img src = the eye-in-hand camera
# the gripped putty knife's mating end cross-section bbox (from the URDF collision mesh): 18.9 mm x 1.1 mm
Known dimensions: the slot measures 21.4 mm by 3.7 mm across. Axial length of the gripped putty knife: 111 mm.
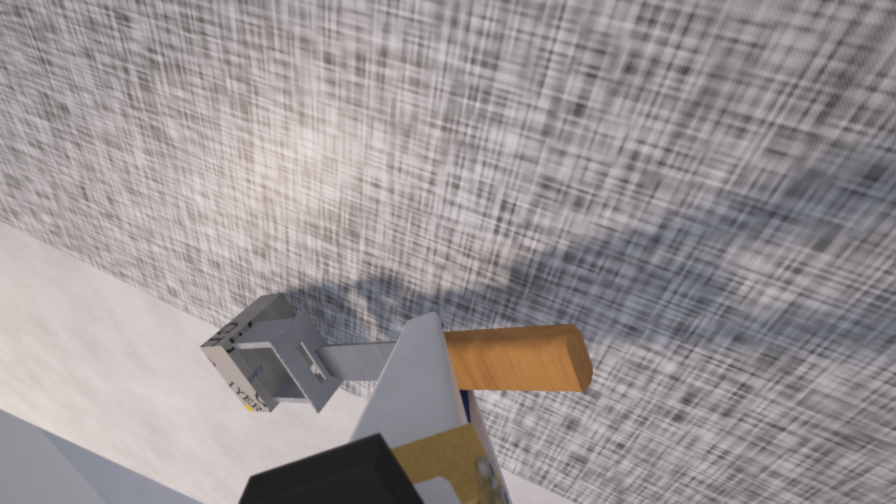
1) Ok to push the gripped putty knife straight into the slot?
Yes. It's lined up and straight, so guide it straight in.
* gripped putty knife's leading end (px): (322, 363)
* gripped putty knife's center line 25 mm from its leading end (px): (366, 362)
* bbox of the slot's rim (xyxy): [296, 341, 326, 385]
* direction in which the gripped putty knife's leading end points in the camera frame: [-0.84, 0.15, 0.52]
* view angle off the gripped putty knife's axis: 42.1 degrees
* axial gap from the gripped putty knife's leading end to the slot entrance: 0.69 cm
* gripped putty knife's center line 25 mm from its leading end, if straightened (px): (366, 362)
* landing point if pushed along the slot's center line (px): (311, 363)
